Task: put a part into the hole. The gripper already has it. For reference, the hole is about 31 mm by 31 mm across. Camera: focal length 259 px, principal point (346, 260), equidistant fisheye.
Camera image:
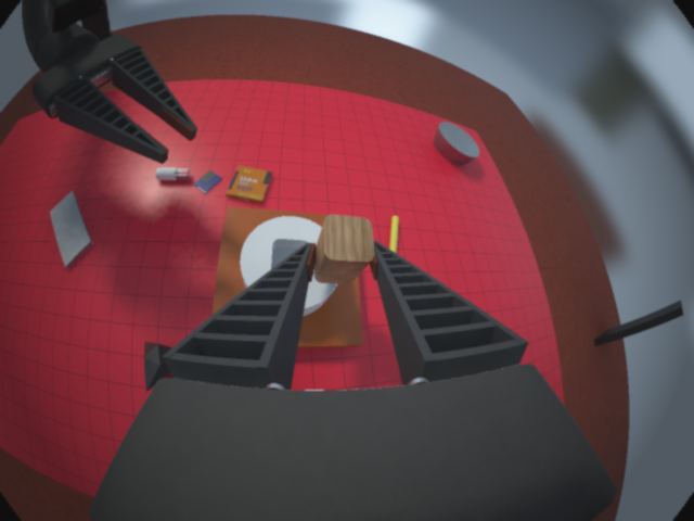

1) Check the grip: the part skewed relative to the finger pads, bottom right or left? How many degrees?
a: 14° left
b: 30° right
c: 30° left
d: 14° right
a
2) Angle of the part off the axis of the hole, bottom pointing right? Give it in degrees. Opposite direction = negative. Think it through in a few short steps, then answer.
Bottom at (334, 264)
30 mm back along its center line: (344, 246)
If it were straight, that would be at (346, 245)
The difference has a component of 1.6 px left
At about 1.61 px/mm, that's 1.6 / 1.61 = 1.0 mm
Its top leans asin(1.0 / 30) = 2° that way, so its bottom points right
Answer: 2
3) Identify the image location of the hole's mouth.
(291, 257)
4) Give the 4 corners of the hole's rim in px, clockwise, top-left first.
(273, 238), (311, 240), (311, 276), (270, 274)
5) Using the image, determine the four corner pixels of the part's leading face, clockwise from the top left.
(314, 244), (352, 247), (354, 284), (314, 282)
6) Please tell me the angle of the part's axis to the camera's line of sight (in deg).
25°
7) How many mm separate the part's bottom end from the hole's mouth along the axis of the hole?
17.5 mm
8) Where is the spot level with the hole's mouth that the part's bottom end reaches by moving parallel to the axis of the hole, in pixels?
(328, 272)
